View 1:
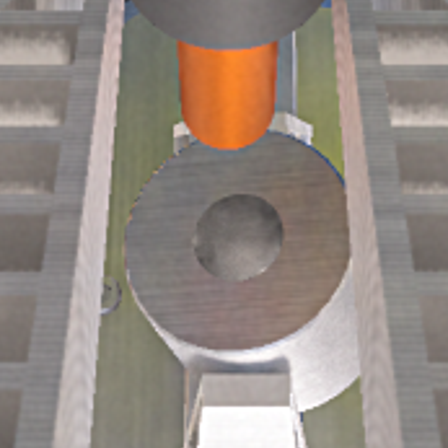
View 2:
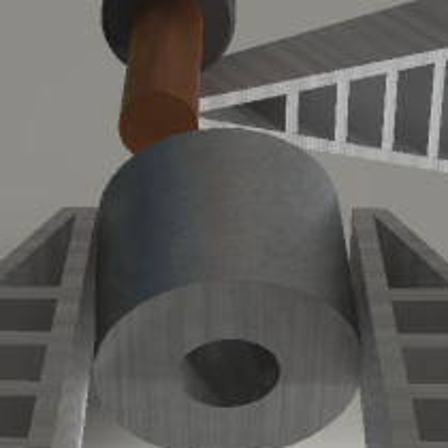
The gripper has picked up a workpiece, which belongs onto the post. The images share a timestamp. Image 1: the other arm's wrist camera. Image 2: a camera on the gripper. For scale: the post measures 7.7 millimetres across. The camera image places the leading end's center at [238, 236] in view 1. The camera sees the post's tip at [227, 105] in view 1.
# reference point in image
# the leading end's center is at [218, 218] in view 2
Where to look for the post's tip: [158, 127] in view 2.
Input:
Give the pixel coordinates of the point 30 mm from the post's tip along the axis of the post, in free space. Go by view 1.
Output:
[227, 227]
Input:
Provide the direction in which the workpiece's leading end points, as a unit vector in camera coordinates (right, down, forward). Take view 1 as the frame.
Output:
[-0.22, -0.52, -0.82]
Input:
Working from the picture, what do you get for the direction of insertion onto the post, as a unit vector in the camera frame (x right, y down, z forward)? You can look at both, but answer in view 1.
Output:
[0.00, -0.49, -0.87]
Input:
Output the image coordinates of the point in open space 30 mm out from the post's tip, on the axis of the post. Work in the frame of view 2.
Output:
[142, 300]
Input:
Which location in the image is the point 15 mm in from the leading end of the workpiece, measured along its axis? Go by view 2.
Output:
[227, 347]
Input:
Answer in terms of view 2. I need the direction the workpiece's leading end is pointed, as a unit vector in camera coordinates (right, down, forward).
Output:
[-0.03, -0.67, 0.74]
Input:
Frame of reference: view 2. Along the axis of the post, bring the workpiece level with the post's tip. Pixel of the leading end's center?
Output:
[219, 136]
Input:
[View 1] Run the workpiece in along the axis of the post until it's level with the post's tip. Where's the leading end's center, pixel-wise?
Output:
[239, 172]
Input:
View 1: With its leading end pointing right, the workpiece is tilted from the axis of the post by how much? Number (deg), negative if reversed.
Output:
-12.9
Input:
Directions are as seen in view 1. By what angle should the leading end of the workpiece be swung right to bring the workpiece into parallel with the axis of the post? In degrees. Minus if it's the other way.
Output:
12.9
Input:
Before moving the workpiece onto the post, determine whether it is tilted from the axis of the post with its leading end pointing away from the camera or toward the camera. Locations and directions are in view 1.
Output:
away
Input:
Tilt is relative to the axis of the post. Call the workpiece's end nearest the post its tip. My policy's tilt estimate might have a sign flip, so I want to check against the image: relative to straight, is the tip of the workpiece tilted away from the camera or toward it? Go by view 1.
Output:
The tip is tilted away from the camera.
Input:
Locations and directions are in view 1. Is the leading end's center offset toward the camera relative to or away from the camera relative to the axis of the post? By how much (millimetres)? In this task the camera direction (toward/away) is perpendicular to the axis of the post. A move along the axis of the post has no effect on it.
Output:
toward, 5.9 mm
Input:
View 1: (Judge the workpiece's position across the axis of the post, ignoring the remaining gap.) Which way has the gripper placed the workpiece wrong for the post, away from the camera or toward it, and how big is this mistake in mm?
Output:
Toward the camera, 5.9 mm.
